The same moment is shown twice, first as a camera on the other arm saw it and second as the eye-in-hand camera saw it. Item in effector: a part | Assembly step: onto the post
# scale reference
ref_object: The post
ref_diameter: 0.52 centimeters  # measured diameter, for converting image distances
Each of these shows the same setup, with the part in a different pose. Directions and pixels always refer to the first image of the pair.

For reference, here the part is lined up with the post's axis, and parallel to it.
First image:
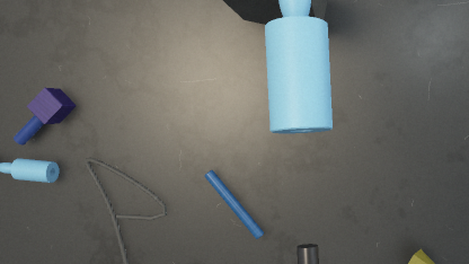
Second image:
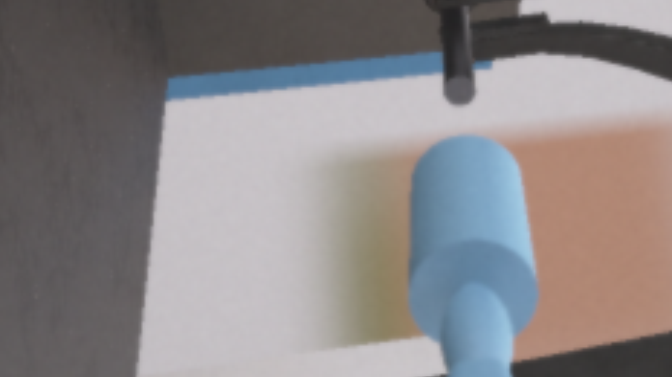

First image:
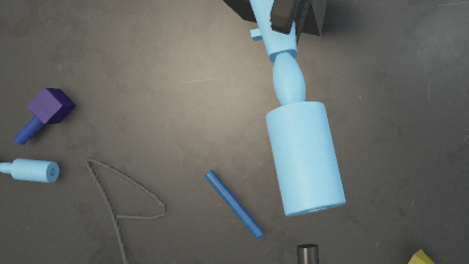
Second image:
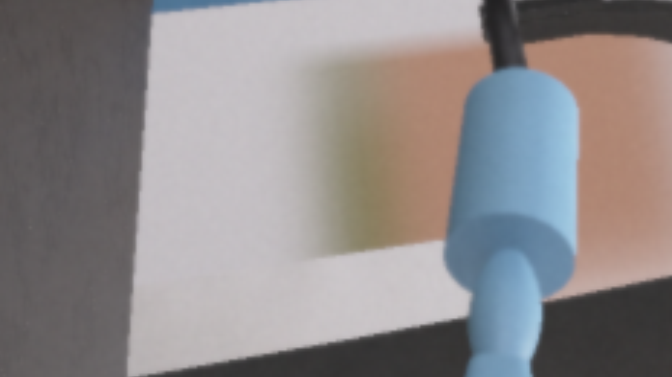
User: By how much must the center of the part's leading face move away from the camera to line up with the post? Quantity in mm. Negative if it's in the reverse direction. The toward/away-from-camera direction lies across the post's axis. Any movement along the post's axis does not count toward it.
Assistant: 0.2
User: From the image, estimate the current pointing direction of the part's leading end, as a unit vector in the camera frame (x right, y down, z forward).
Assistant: [0.21, 0.97, -0.13]

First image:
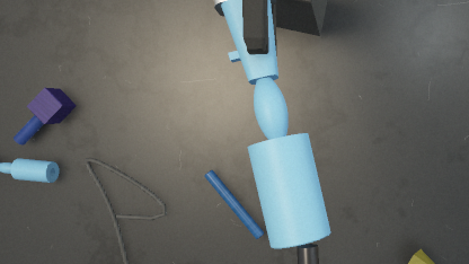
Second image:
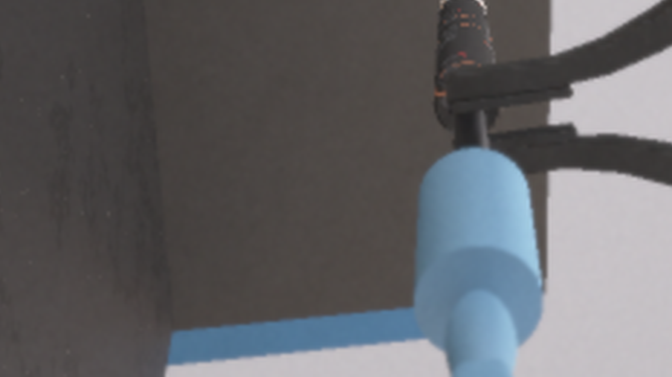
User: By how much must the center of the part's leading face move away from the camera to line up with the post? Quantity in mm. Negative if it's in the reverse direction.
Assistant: -0.3
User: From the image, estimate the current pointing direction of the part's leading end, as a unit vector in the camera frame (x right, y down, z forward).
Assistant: [0.22, 0.97, 0.02]

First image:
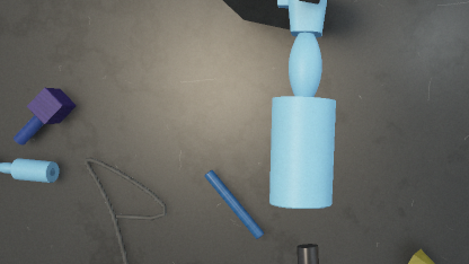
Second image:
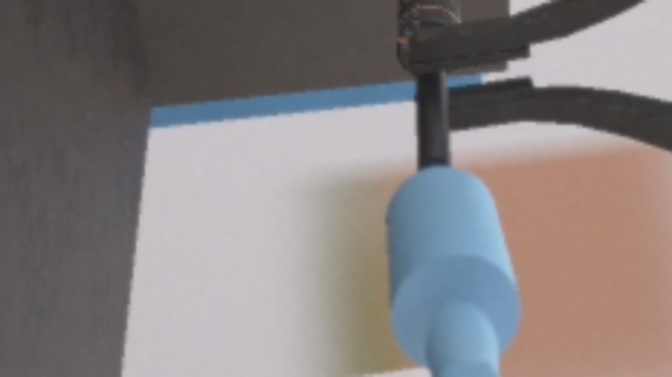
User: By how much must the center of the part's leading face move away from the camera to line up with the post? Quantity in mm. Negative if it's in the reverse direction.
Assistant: 0.5
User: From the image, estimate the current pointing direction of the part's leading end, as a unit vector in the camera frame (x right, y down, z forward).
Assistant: [-0.04, 1.00, 0.09]
